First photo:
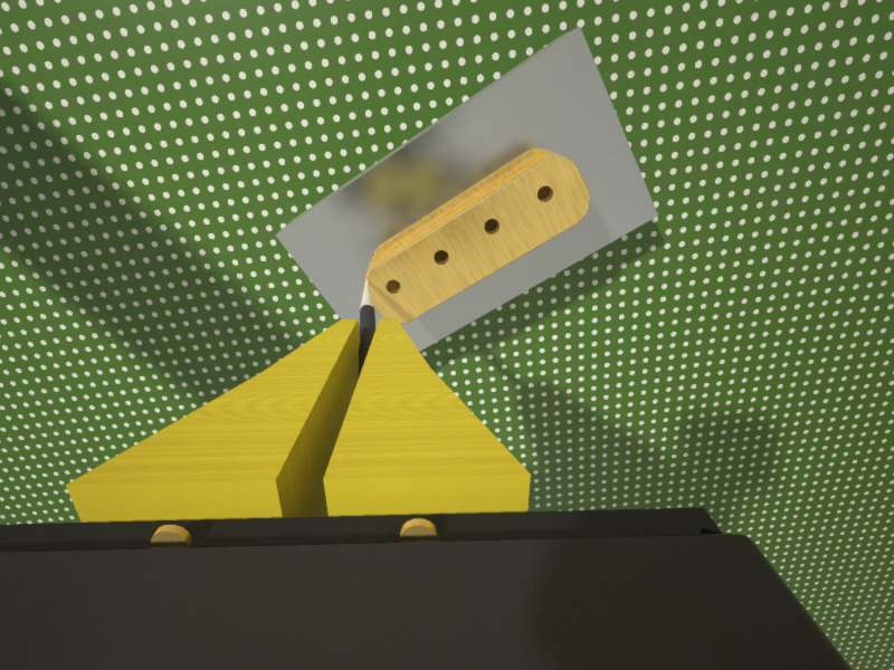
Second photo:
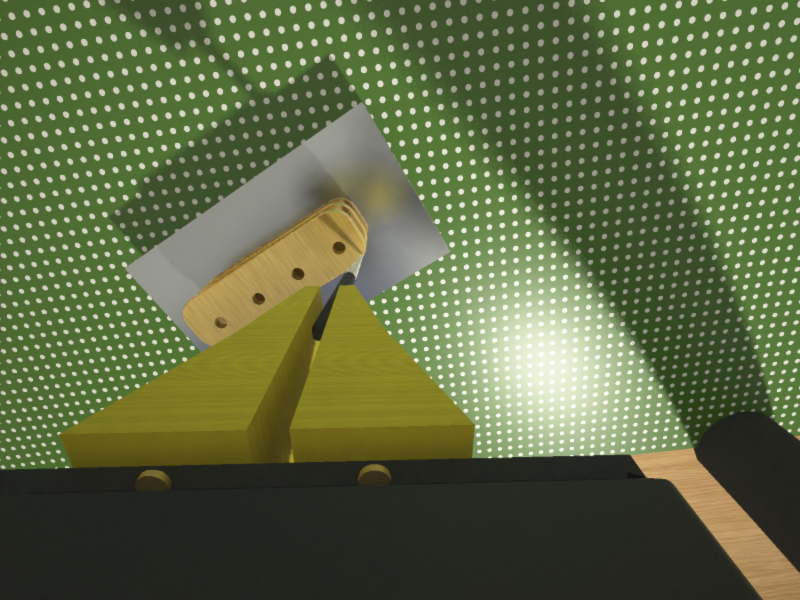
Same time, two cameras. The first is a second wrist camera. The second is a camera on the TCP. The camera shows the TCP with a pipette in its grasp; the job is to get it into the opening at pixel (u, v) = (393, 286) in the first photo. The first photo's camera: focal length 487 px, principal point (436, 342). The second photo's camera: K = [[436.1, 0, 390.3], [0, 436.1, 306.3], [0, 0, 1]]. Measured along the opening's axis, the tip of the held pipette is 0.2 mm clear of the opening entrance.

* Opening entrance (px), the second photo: (338, 248)
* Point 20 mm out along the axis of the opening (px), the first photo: (390, 303)
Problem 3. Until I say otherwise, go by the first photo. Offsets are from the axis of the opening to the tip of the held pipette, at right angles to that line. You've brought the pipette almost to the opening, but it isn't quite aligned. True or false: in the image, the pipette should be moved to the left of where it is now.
False
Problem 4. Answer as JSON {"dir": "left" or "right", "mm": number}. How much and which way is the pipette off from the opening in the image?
{"dir": "left", "mm": 11.8}
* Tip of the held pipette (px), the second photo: (362, 254)
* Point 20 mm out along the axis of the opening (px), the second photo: (334, 259)
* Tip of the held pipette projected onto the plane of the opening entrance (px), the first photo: (367, 280)
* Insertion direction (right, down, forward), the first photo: [-0.02, -0.44, 0.90]
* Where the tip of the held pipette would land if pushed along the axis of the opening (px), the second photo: (362, 254)
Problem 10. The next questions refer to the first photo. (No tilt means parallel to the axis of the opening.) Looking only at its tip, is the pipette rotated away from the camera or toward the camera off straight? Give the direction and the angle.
Away from the camera, 2.0°
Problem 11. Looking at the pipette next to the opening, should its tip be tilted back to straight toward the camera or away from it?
Its tip should be tilted back toward the camera.
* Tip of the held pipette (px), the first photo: (367, 280)
